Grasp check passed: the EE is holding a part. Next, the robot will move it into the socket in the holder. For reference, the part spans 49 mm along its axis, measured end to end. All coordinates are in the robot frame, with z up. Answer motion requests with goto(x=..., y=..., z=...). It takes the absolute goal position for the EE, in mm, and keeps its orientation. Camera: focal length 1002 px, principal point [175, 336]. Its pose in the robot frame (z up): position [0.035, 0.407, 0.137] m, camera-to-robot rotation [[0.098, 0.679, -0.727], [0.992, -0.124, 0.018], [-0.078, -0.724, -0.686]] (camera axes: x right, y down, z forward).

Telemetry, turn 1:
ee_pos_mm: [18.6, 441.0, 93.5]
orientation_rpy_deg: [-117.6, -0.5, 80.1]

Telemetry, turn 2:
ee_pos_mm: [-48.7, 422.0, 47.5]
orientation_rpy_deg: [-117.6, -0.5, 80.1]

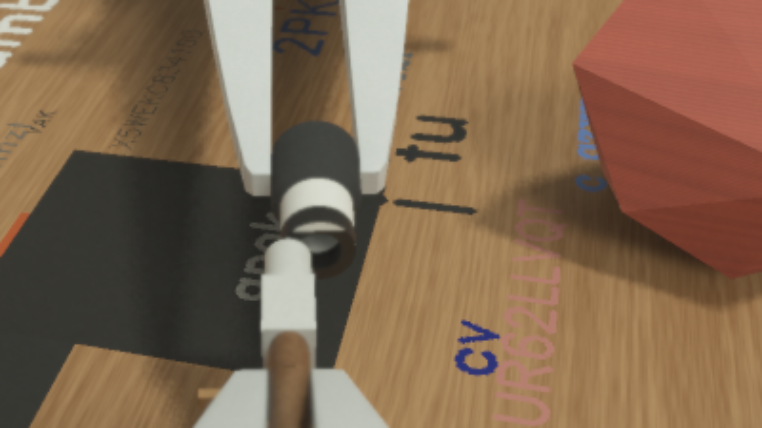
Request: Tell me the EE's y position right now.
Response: 422.0 mm

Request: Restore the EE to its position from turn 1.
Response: goto(x=18.6, y=441.0, z=93.5)

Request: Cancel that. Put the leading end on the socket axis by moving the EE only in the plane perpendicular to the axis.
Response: goto(x=-48.0, y=426.2, z=47.5)

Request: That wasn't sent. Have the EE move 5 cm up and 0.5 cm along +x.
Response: goto(x=-43.7, y=422.0, z=97.5)
